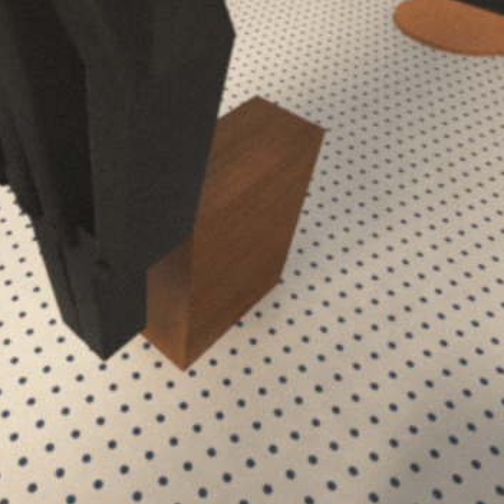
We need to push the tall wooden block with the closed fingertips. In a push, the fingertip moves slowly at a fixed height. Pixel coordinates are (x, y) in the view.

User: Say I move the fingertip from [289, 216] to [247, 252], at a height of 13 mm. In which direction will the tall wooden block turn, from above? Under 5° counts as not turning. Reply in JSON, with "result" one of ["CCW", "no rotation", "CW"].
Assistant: {"result": "no rotation"}
